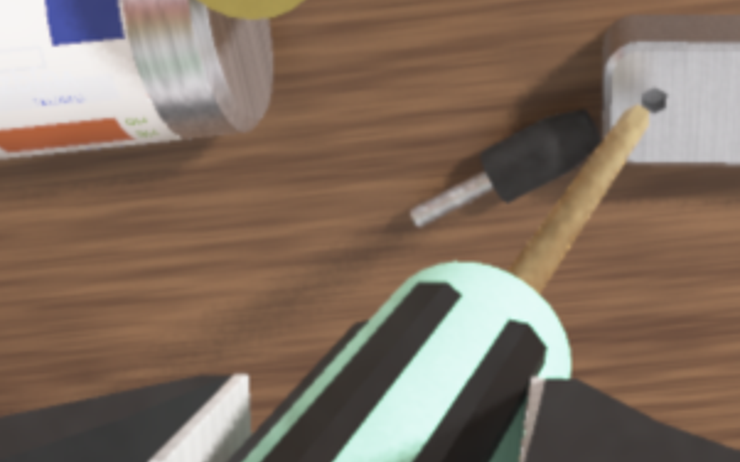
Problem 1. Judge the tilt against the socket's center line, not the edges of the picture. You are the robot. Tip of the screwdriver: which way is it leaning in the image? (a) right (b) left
a

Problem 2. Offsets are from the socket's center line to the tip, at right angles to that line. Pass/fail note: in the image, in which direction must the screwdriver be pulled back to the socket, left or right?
Right

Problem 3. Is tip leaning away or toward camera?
away

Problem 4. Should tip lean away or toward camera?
toward

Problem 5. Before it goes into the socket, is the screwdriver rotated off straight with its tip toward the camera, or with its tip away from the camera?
It's rotated with its tip away from the camera.
